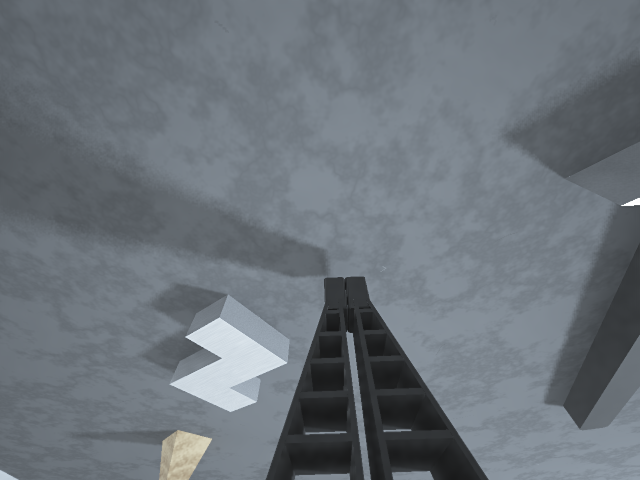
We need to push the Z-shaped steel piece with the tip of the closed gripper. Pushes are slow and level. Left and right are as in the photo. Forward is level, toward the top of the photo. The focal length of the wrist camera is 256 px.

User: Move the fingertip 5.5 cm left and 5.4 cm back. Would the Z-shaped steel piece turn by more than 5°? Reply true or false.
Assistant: false

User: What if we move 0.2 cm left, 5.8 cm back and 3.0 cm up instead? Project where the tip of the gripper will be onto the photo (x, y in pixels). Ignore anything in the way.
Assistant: (339, 403)

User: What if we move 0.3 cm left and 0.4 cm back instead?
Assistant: (338, 295)

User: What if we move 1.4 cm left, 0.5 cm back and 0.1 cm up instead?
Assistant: (316, 298)
